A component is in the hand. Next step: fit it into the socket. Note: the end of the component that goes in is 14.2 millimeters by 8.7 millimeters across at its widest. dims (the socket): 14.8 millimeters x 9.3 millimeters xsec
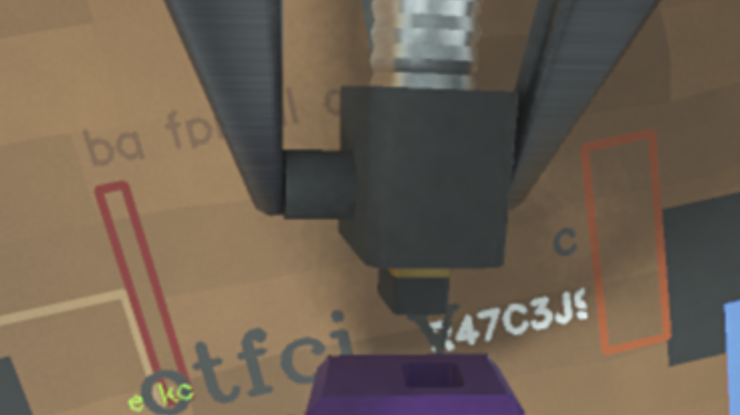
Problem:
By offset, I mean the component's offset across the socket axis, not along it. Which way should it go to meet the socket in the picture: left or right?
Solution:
Right
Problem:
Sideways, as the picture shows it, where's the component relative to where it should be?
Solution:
Too far left
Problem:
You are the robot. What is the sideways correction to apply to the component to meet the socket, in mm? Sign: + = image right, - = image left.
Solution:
+3.4 mm
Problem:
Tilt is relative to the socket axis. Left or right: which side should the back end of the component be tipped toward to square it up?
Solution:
Left
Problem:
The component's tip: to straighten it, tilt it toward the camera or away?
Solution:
Toward, by 4°.
